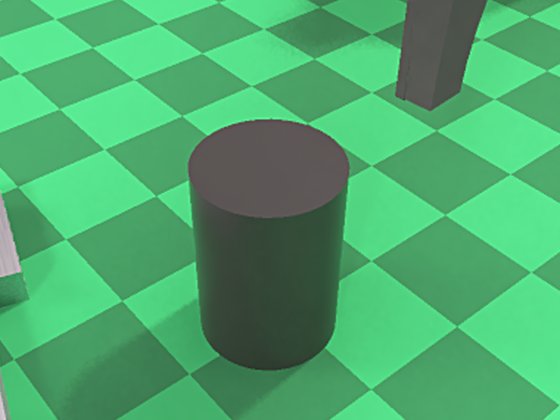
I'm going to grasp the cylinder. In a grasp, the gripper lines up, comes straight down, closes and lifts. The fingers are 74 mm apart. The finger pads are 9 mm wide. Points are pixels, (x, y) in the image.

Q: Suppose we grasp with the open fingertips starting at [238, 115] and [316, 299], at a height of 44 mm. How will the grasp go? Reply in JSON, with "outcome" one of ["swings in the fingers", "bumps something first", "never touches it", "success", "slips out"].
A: {"outcome": "success"}
